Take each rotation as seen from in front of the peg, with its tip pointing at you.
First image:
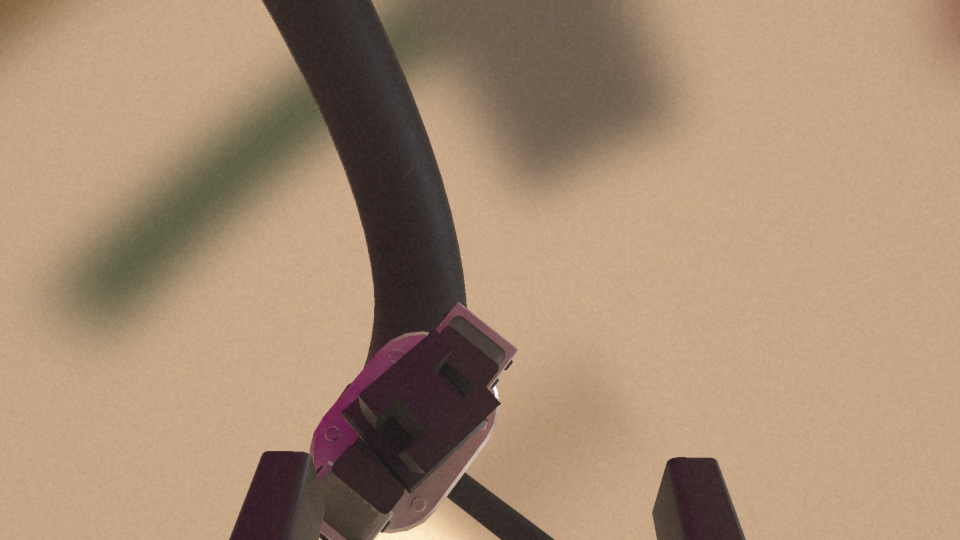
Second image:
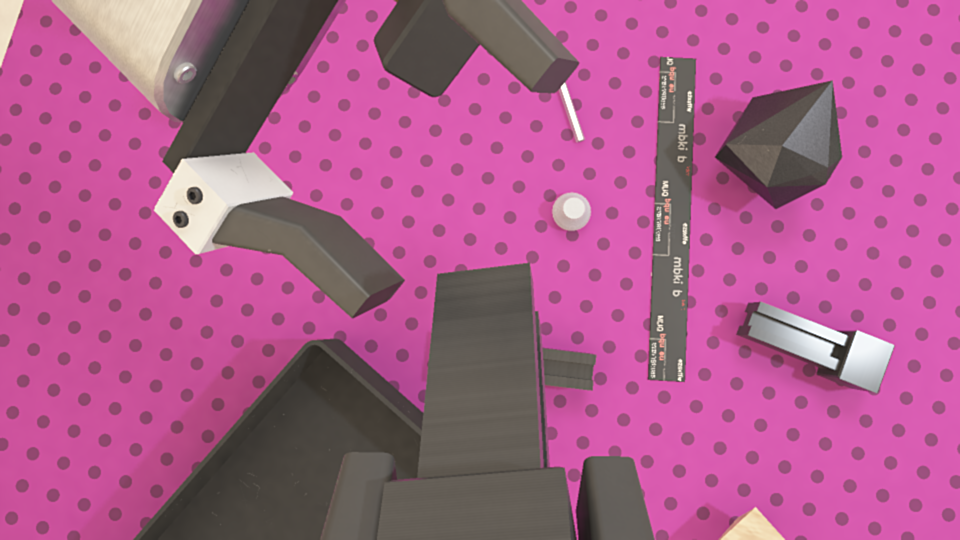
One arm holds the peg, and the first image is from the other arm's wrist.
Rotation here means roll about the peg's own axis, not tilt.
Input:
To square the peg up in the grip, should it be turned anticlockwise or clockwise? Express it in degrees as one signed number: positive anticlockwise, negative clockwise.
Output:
10
